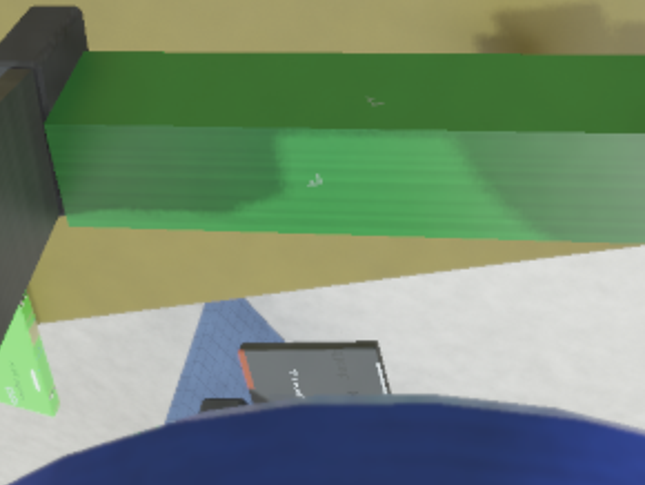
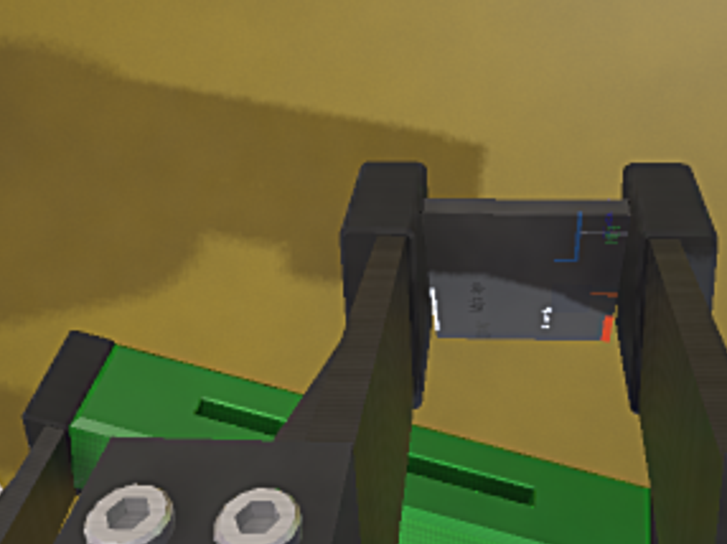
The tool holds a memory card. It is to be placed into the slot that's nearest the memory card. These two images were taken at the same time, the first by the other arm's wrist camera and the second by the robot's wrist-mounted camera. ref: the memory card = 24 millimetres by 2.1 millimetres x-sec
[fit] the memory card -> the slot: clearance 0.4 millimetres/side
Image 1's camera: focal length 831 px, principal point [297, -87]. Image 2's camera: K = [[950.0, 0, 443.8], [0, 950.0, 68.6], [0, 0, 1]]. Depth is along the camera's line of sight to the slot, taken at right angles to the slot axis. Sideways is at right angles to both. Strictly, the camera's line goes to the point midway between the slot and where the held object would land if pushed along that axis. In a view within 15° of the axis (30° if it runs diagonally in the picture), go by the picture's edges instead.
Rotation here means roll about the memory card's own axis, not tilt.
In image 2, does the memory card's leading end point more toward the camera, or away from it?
away
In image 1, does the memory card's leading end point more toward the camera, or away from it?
toward
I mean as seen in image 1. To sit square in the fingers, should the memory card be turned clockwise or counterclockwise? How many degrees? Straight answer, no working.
0.0°
